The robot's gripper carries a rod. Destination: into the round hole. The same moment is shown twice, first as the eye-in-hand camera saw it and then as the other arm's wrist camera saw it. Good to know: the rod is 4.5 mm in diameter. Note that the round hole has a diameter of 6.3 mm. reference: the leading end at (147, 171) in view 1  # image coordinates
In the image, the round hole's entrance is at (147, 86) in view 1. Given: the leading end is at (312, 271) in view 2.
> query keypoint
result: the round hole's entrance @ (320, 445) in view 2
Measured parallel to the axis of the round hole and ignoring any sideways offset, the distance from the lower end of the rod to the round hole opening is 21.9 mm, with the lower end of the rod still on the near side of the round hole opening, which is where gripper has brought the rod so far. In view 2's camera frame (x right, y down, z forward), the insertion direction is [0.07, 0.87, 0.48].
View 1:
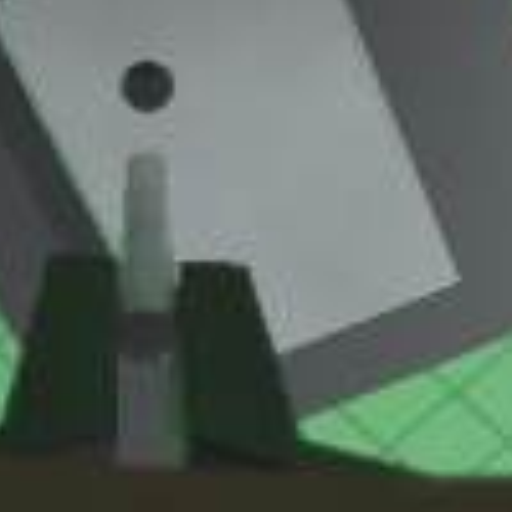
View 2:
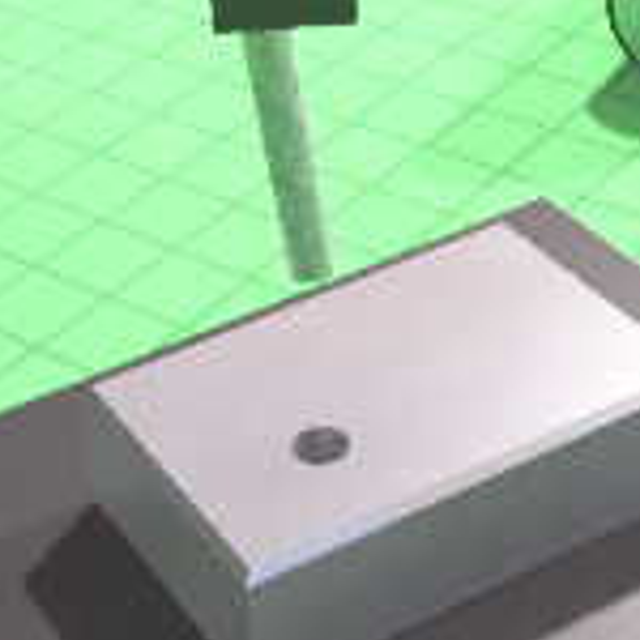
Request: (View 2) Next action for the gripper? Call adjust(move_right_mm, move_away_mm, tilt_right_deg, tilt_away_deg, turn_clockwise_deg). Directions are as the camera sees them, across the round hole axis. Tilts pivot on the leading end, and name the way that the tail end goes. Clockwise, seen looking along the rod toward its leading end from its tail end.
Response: adjust(-0.7, 0.2, 5, 1, 0)
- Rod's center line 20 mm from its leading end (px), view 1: (146, 246)
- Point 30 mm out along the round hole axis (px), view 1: (151, 200)
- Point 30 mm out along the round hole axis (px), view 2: (299, 200)
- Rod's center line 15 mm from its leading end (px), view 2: (286, 144)
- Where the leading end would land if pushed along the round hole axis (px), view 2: (327, 446)
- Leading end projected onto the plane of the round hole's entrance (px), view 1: (145, 92)
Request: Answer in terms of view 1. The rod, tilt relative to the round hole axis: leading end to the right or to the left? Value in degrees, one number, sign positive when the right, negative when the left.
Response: 1
